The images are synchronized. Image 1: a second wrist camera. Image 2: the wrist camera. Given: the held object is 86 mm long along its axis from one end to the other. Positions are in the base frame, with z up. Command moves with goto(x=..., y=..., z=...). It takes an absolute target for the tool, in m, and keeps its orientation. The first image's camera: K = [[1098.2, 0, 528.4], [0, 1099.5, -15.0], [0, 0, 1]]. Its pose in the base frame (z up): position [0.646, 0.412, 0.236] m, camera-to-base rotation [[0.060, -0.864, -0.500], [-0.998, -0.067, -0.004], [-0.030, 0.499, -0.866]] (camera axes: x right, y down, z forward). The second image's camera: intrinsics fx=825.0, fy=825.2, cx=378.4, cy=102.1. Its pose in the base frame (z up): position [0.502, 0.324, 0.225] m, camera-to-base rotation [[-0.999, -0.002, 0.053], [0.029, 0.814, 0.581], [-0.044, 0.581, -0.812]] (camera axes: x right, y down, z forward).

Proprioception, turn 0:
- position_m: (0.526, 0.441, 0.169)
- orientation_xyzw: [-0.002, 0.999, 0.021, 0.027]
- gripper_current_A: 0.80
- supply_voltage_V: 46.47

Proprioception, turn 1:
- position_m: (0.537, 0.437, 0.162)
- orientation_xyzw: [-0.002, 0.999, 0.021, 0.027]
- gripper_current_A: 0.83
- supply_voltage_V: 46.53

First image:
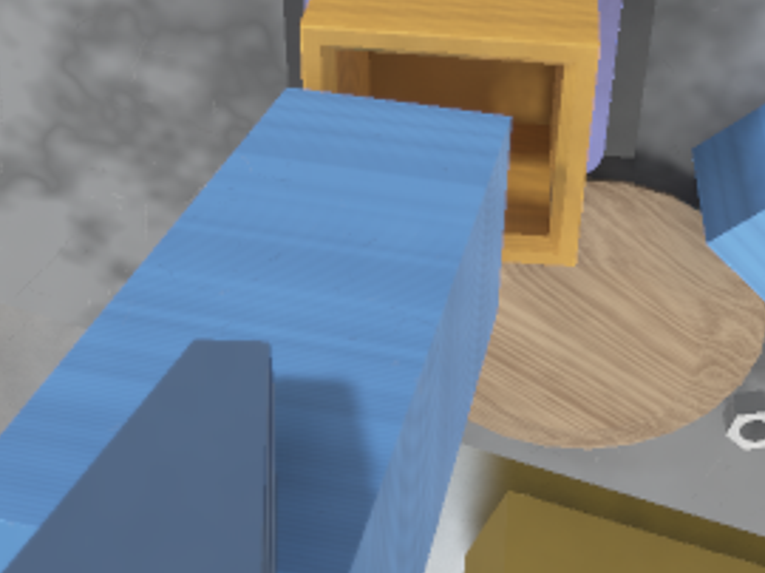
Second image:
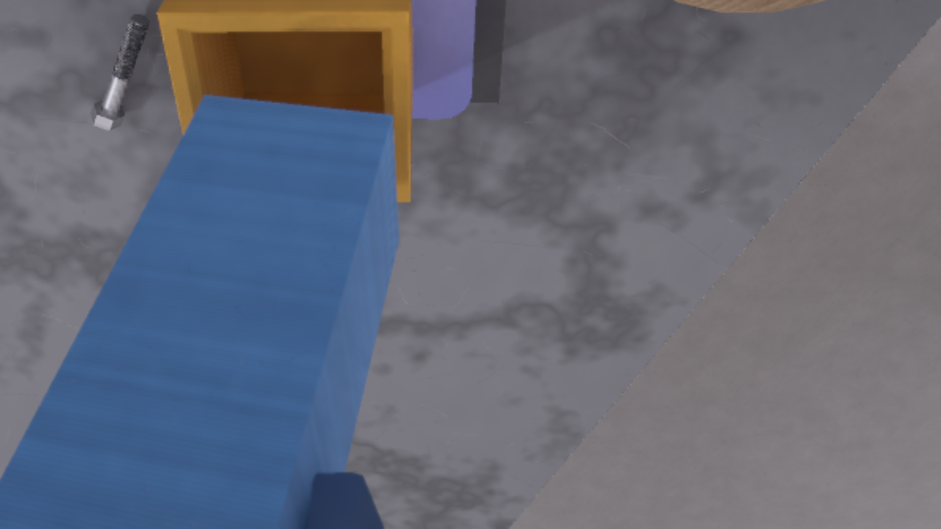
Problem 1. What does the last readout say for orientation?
[-0.002, 0.999, 0.021, 0.027]
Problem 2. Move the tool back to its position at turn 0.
goto(x=0.526, y=0.441, z=0.169)
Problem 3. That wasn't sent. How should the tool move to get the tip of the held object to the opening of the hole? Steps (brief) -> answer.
Now at (0.537, 0.437, 0.162)
Move by (0.003, -0.007, -0.009)
x: 0.537 + 0.003 = 0.540
y: 0.437 - 0.007 = 0.430
z: 0.162 - 0.009 = 0.153
=> goto(x=0.540, y=0.430, z=0.153)
